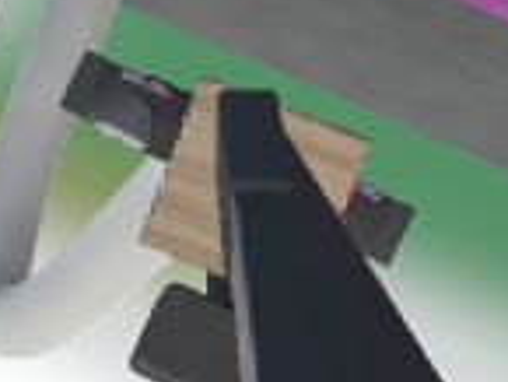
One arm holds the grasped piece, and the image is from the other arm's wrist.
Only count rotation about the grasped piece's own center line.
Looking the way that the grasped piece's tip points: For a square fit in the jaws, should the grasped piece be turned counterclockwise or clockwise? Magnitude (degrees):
counterclockwise, 5 degrees
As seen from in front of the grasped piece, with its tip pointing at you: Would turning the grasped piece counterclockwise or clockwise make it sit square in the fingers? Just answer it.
clockwise
